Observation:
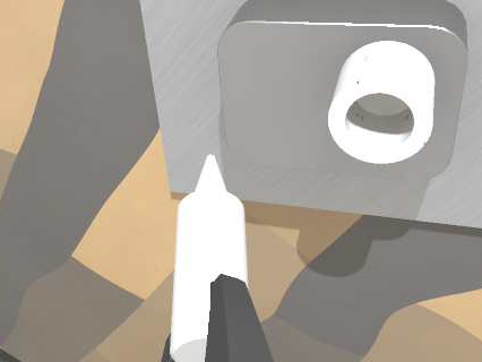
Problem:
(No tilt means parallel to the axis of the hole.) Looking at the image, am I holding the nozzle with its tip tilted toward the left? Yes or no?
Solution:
Yes

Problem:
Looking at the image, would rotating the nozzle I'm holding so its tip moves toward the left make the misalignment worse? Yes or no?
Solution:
Yes

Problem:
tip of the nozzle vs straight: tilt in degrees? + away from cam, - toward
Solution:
-4°

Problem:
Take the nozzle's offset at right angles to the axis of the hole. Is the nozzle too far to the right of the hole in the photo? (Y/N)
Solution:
N

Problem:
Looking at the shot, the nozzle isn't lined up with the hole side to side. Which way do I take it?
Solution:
Right

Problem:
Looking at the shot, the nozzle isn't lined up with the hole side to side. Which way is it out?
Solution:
Left

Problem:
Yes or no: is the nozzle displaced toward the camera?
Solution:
No

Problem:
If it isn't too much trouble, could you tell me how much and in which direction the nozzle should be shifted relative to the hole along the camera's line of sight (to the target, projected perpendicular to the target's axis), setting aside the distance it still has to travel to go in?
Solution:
13 mm toward the camera

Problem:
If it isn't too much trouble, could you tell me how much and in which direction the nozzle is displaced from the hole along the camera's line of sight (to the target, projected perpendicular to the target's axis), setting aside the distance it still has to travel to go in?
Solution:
13 mm away from the camera
